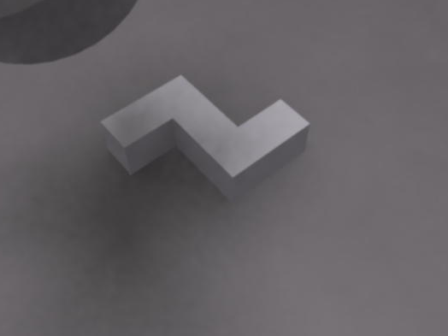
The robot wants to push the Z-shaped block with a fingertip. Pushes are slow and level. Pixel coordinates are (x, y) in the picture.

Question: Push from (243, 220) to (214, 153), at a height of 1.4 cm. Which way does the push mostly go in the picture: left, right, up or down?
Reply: up

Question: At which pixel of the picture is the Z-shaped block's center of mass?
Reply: (205, 136)

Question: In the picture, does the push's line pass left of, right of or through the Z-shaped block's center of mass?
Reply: Through it

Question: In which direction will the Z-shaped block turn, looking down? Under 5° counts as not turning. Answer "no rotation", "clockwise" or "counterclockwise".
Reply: no rotation
